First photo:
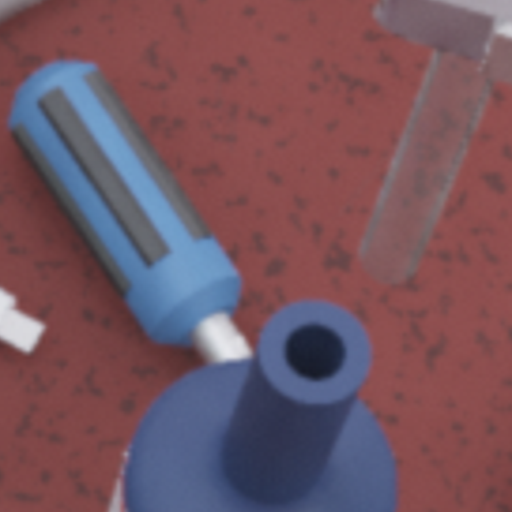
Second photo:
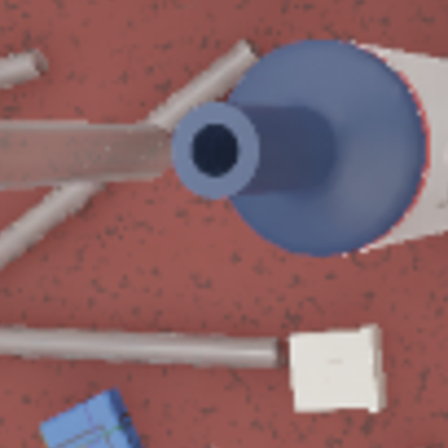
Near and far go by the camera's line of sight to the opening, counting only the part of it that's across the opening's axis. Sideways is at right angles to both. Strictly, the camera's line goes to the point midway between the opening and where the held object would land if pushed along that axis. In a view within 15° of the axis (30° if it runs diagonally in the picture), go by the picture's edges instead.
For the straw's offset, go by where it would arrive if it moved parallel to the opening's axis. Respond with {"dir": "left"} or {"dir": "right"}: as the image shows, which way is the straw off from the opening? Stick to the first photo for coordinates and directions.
{"dir": "right"}

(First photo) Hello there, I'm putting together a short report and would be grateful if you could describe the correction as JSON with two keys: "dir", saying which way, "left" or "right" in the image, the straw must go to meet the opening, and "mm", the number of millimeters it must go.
{"dir": "left", "mm": 3.4}
